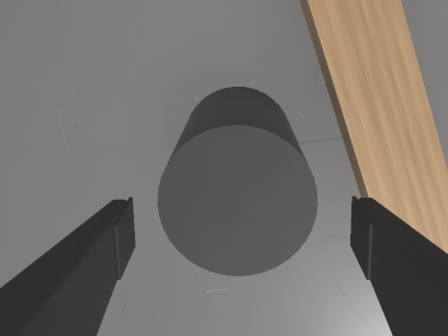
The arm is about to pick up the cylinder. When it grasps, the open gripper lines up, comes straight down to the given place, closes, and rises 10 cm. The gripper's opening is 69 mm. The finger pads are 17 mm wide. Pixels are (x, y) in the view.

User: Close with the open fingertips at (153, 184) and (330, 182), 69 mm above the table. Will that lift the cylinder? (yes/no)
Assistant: yes
